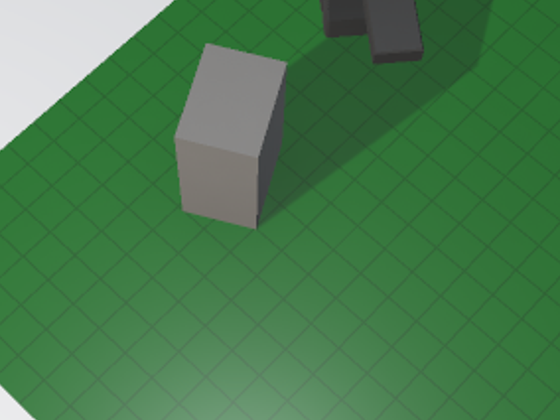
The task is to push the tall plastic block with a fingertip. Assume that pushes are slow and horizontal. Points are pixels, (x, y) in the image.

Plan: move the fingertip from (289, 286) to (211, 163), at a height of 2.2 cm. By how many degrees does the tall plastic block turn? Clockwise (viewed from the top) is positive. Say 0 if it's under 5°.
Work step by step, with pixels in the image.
In the image, it goes mostly up.
The center of mass is at (232, 140). Projected to the push's height, it's at (232, 154).
The push's line passes left of the center of mass.
Pushing up, left of the center of mass, turns it clockwise.
Answer: 34
